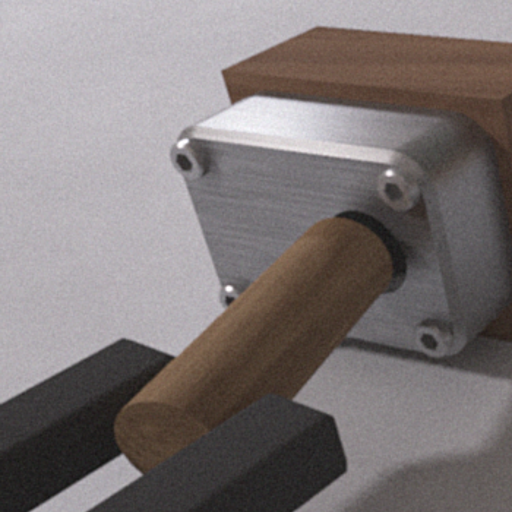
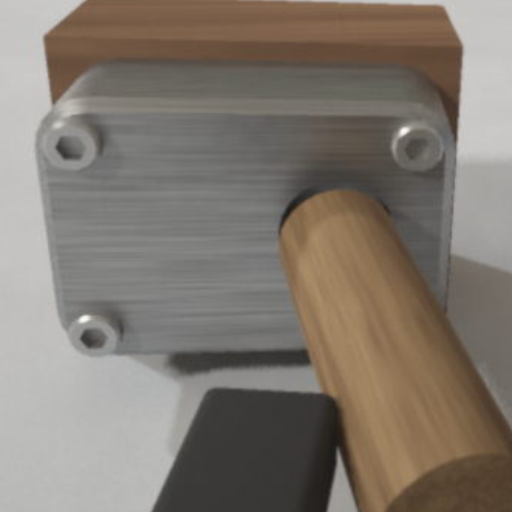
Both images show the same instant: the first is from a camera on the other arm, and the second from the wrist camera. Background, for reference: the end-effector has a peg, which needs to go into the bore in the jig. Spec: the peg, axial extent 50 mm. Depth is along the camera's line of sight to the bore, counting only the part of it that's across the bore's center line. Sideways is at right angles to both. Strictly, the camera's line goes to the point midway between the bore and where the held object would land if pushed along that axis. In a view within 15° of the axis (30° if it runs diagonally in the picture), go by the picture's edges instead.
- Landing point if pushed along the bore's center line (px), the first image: (365, 246)
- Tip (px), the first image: (348, 258)
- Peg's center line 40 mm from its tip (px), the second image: (426, 447)
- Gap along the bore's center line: 4.5 mm
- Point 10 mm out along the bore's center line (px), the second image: (337, 271)

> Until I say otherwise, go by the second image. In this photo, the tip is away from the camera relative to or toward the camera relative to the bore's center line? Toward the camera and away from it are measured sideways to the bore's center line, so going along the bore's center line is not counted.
Toward
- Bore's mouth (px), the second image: (337, 233)
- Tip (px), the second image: (336, 241)

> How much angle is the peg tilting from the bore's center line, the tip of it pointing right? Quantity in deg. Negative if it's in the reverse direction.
-12

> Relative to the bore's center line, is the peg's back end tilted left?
No
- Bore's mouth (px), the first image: (366, 252)
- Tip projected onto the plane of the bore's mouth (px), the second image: (336, 226)
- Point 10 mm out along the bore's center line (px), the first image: (328, 281)
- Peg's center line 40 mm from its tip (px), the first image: (213, 403)
